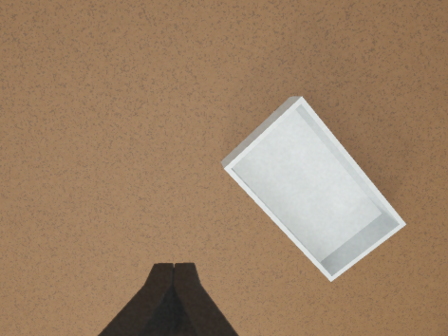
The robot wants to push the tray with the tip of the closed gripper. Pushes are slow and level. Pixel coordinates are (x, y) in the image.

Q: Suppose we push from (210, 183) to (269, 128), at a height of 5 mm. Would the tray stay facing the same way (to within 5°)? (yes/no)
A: no
